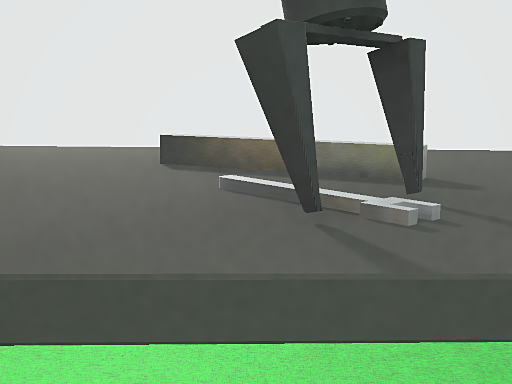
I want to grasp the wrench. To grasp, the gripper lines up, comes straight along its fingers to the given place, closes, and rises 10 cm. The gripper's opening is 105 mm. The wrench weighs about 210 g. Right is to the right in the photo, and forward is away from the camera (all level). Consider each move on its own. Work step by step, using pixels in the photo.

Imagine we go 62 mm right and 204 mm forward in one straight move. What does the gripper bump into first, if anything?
Path of the gripper's tip: (368, 201) to (397, 166)
Height above the table: 6 mm to 6 mm
After 46 mm, a finger hits the wrench at (336, 198).
Answer: The wrench

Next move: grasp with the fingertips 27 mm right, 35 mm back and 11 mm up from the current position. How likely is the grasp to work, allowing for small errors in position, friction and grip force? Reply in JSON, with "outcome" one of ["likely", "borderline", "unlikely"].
Open fingertips: (374, 203) and (468, 185)
Their height above the table: 17 mm
Way in: clear.
Between the pads: nothing. They close 7 mm short of it.
Answer: {"outcome": "unlikely"}
